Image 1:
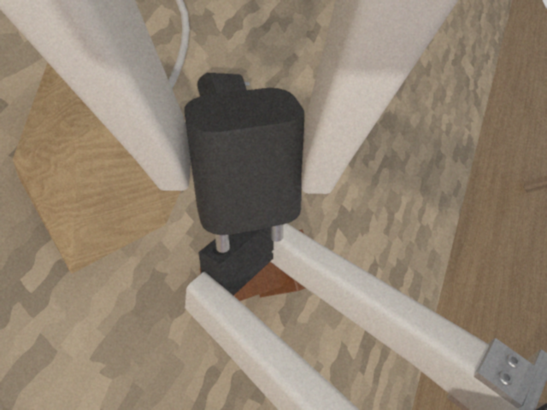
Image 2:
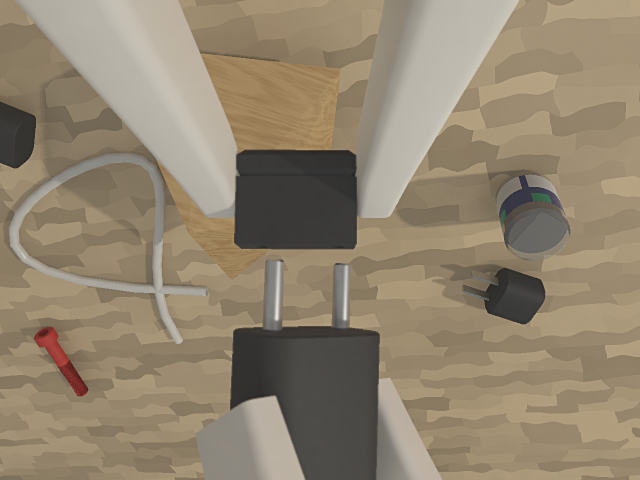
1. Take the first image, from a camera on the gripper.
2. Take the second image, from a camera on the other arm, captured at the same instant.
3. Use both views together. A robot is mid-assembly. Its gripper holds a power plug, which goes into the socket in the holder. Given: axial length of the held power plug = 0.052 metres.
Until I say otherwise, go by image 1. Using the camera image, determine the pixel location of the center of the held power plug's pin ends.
(250, 243)
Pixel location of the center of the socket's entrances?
(237, 234)
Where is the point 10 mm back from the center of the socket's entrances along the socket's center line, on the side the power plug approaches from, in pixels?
(236, 214)
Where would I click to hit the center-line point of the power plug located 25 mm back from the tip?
(247, 185)
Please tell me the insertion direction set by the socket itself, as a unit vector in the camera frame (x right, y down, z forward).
[-0.03, 0.75, 0.67]
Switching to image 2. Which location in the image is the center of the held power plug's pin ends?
(310, 261)
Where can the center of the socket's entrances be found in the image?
(296, 247)
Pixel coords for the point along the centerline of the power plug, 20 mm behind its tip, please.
(307, 348)
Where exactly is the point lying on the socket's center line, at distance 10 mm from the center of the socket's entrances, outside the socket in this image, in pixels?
(296, 287)
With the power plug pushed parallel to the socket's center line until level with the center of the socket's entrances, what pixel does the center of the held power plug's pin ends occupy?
(310, 242)
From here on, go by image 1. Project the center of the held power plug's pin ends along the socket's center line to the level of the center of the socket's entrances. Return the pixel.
(250, 252)
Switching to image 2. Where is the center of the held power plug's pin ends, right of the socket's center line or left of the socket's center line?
Right
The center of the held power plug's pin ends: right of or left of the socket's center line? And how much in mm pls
3.3 mm right
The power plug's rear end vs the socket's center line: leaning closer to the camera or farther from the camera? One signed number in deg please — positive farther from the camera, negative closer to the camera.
3.2
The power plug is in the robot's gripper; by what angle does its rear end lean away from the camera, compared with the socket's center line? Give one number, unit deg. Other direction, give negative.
3.2
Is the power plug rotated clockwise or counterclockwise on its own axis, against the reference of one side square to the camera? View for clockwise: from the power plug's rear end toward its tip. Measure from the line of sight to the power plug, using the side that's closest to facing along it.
Clockwise
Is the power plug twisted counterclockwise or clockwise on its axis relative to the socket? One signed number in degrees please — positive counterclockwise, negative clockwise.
-35.8
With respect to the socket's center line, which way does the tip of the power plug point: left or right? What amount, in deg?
1.6 degrees right
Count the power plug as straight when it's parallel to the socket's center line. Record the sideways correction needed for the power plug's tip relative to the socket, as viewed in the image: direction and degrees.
Left, 1.6°
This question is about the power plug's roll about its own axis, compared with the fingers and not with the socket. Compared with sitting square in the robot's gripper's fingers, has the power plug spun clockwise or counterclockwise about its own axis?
Counterclockwise
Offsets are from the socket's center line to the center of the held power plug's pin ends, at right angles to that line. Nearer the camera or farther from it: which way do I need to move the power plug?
Farther from it.
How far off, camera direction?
9.3 mm too close to the camera.
